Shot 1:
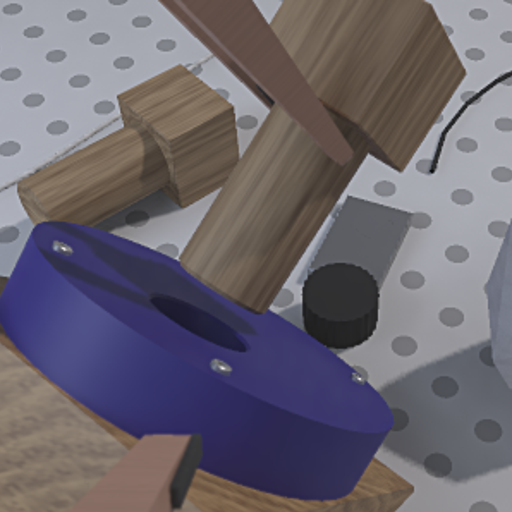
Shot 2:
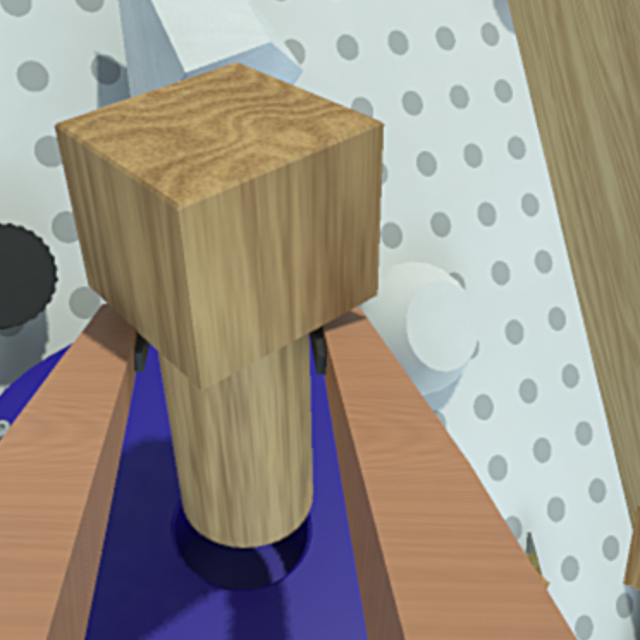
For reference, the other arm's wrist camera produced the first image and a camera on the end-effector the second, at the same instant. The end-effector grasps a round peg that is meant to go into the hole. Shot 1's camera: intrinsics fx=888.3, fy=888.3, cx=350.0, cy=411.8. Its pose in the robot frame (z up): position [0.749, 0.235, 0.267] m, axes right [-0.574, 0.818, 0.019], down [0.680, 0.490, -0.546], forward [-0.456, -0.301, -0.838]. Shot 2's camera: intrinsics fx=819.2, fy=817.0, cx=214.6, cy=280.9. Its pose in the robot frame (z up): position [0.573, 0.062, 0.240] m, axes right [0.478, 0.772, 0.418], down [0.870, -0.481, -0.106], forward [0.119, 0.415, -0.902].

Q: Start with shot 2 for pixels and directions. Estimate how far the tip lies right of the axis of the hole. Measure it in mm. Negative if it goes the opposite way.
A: 1
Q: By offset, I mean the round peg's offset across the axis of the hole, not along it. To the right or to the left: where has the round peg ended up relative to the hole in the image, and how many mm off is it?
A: To the right, 1 mm
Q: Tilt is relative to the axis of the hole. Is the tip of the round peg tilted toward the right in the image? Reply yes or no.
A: yes
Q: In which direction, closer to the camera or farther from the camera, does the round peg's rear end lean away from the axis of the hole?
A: Farther
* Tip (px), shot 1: (220, 289)
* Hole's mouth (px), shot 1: (200, 322)
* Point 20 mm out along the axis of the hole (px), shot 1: (234, 258)
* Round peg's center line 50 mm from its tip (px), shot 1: (321, 129)
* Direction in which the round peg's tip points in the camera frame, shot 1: [-0.55, 0.82, 0.13]
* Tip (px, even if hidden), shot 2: (247, 496)
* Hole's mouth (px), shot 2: (241, 525)
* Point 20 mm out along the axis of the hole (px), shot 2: (240, 469)
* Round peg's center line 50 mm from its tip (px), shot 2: (229, 307)
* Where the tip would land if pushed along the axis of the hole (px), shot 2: (247, 525)
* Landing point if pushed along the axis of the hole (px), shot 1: (201, 324)
